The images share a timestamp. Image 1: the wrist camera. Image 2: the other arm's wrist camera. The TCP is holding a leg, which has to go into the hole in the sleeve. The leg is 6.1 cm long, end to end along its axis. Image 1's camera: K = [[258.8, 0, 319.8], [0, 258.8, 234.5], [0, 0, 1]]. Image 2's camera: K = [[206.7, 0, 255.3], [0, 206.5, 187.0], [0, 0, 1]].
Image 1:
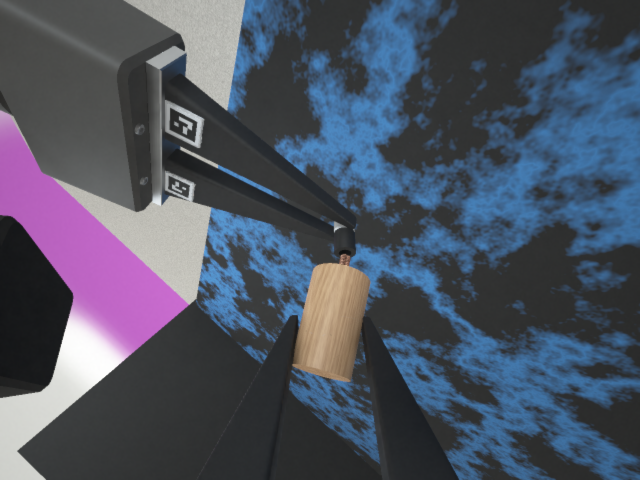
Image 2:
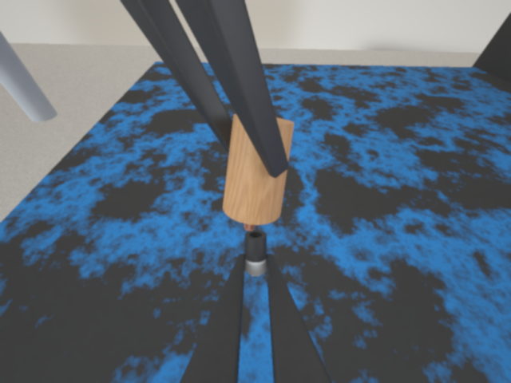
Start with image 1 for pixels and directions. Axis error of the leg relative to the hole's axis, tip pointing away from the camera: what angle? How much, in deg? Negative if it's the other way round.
-1
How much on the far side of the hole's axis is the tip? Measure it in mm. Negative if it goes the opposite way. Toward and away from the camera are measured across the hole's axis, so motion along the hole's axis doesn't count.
-4.2
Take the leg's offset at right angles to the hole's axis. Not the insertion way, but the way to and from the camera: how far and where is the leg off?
4.2 mm too close to the camera
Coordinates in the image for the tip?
[345, 256]
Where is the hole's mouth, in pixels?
[345, 253]
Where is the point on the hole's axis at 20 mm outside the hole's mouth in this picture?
[345, 284]
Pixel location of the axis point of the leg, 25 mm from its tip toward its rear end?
[336, 298]
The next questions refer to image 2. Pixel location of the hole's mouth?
[255, 234]
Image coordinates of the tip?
[249, 228]
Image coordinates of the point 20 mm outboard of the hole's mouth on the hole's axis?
[255, 202]
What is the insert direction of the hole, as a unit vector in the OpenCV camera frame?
[0.00, 0.97, 0.24]
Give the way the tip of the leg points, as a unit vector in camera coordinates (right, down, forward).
[-0.12, 0.90, 0.41]
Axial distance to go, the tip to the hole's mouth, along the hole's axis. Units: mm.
5.2 mm
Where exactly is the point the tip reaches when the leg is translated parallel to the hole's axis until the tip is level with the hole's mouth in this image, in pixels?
[249, 236]
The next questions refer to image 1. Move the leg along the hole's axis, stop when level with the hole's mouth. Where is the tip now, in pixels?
[345, 249]
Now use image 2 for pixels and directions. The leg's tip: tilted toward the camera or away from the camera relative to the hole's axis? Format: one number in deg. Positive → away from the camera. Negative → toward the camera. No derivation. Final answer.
10
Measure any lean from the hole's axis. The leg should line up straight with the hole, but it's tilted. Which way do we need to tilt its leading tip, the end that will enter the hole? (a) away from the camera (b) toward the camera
b
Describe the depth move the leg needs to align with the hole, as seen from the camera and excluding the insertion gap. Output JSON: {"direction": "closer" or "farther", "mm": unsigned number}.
{"direction": "farther", "mm": 1.9}
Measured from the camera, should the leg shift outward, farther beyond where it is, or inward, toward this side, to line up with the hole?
Outward
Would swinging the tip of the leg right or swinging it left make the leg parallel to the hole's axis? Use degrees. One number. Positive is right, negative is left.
7
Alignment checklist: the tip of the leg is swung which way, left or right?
left
